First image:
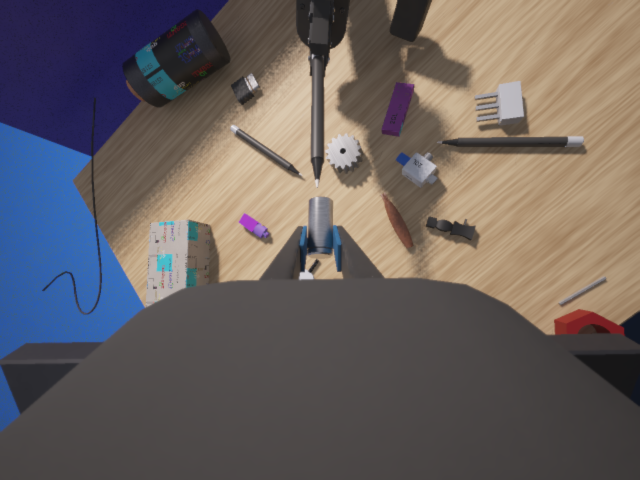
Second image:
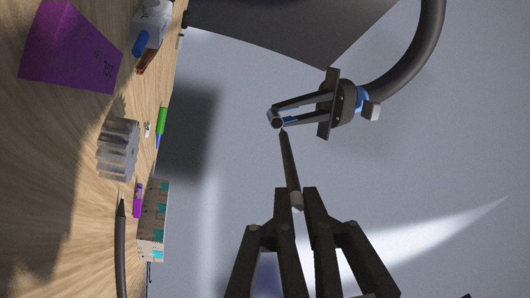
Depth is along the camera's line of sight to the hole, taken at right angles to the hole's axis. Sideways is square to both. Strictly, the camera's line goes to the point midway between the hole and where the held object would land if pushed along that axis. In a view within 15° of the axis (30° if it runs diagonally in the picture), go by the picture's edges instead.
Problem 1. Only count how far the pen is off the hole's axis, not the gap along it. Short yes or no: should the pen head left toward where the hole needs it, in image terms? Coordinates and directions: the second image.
Yes

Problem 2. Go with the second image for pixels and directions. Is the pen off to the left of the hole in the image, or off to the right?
It's off to the right.

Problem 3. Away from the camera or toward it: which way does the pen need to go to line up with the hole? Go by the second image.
toward

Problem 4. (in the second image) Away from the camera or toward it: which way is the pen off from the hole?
away

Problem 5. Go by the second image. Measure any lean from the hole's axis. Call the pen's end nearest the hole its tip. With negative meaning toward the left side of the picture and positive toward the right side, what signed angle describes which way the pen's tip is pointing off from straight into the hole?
+6.1°
